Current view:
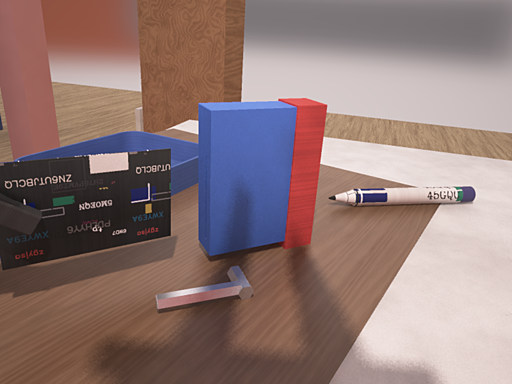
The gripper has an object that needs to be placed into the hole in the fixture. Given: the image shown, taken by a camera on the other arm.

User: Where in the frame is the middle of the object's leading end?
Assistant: x=170, y=193

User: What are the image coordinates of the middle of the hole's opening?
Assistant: x=206, y=198

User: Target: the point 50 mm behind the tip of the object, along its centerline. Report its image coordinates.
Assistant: x=77, y=207

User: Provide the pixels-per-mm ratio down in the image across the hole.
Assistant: 1.7

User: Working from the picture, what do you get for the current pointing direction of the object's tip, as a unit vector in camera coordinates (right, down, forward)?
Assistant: [0.84, -0.14, 0.53]

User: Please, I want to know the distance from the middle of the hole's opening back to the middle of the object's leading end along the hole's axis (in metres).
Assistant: 0.021 m

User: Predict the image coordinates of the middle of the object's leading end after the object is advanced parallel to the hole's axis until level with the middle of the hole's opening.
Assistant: x=206, y=189

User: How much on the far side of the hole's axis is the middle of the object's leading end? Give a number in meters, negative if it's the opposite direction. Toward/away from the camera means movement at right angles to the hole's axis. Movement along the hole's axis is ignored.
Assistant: -0.002

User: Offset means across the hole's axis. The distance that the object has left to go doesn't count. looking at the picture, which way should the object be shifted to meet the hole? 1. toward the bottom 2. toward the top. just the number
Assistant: 1

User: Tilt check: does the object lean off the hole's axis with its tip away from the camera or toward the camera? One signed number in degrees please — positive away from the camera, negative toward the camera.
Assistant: 6

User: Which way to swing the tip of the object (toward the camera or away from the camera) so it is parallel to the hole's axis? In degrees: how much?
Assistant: toward, 6°

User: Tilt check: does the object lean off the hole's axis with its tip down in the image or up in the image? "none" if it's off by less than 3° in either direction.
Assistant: none
